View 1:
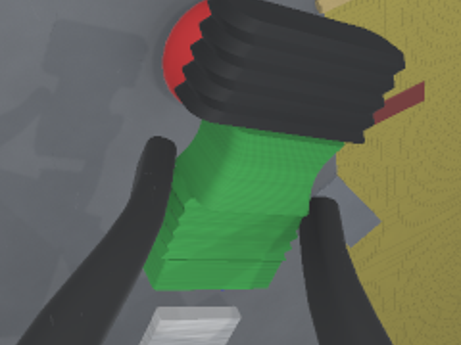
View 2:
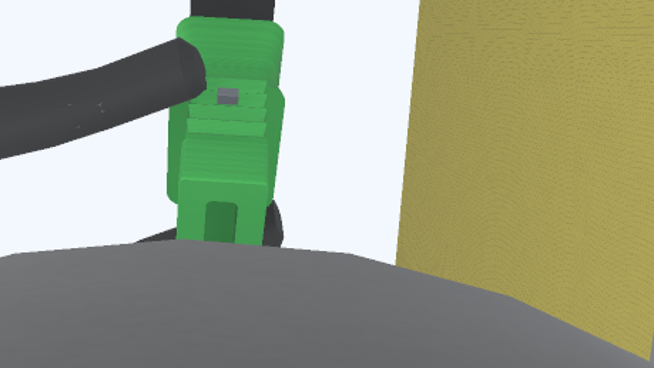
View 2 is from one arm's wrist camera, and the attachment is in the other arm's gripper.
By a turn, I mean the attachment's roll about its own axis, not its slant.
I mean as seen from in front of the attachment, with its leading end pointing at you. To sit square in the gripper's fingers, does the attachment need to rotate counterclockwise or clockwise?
Counterclockwise
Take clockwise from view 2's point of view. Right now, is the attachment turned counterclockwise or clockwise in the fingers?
Clockwise
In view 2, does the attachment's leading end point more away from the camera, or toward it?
Toward
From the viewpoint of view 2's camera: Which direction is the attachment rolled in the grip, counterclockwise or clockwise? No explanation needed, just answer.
Clockwise
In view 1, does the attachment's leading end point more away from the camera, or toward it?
Away
